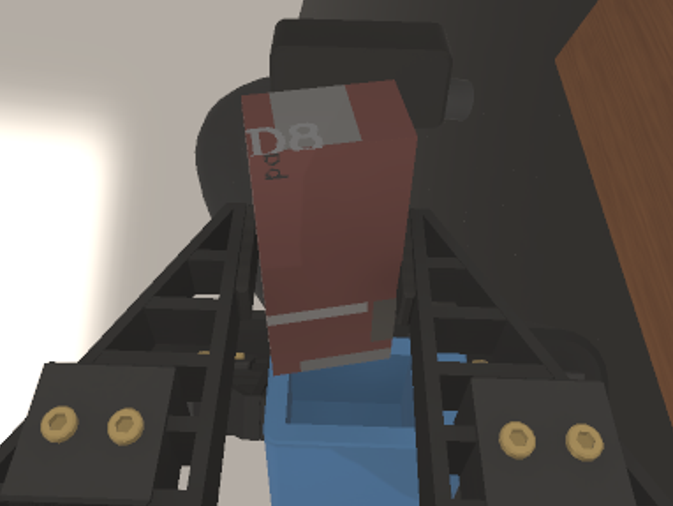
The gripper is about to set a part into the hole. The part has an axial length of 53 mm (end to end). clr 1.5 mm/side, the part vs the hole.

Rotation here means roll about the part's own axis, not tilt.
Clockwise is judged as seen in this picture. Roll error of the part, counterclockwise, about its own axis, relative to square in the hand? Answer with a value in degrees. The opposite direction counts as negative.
11
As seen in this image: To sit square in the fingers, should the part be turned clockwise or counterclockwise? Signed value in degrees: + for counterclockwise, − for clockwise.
-11
